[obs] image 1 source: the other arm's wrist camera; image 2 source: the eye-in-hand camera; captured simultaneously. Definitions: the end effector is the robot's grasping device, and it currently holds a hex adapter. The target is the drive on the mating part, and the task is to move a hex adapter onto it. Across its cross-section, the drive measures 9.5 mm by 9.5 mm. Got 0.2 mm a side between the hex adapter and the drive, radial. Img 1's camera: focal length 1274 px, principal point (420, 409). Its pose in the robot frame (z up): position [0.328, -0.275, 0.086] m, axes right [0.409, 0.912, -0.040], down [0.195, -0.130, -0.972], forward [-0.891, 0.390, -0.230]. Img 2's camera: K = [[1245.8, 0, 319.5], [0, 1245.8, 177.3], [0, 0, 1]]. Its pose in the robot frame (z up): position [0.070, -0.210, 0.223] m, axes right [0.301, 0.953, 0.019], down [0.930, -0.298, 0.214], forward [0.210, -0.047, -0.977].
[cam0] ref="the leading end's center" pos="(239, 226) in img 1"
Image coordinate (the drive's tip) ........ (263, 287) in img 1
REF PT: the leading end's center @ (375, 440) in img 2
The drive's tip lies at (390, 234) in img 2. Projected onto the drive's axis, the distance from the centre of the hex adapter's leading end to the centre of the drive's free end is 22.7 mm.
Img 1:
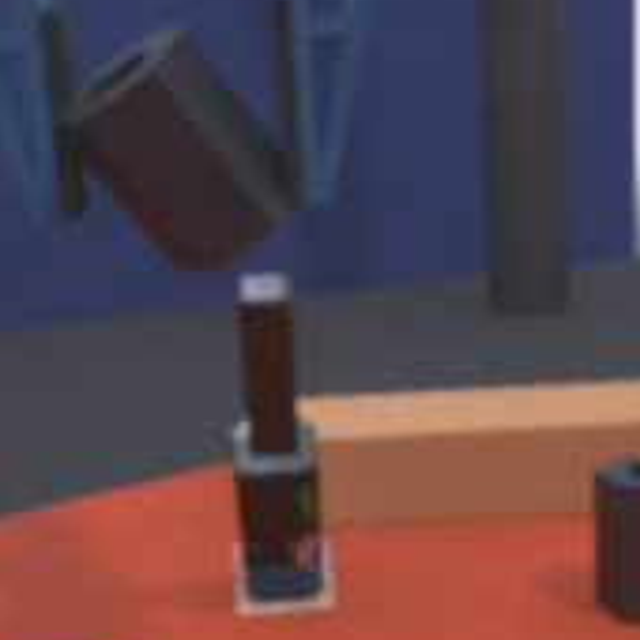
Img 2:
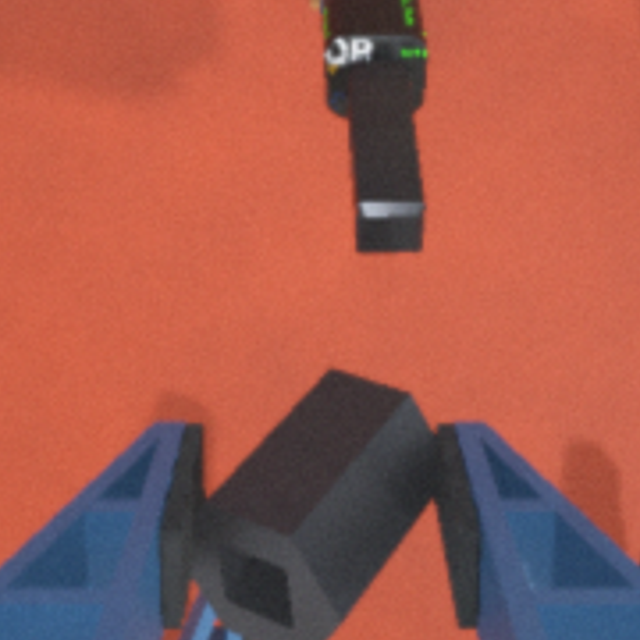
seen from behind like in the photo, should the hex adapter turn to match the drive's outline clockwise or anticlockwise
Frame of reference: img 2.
clockwise
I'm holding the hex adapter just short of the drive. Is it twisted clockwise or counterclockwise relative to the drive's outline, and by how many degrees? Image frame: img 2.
Counterclockwise, 8 degrees.
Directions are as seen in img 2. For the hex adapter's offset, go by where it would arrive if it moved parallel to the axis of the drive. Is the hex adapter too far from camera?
Yes
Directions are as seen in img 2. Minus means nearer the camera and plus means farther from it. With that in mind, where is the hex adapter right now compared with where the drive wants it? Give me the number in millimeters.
+15.7 mm
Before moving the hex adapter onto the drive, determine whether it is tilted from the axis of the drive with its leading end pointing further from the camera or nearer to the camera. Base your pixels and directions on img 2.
Further
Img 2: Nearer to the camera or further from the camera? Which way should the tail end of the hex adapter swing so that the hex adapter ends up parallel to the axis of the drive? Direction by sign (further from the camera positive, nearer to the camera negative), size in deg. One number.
+12
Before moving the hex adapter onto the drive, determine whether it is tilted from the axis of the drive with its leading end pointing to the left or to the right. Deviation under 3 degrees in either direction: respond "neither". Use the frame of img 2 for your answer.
Right
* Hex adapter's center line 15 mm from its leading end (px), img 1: (176, 149)
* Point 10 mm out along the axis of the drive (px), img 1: (259, 238)
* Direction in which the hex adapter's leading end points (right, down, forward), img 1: [0.54, 0.67, 0.51]
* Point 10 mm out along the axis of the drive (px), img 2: (395, 286)
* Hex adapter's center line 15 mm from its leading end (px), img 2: (315, 512)
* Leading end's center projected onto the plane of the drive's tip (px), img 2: (367, 315)
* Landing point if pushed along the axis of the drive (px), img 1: (249, 344)
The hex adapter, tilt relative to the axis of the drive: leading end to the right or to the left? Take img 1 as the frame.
Right
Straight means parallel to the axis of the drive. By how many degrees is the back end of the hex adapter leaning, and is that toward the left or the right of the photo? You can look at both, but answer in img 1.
33°, toward the left.
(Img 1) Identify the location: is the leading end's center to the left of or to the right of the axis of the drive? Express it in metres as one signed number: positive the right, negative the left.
-0.0031
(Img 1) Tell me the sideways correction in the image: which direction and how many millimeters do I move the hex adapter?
Right, 3.1 mm
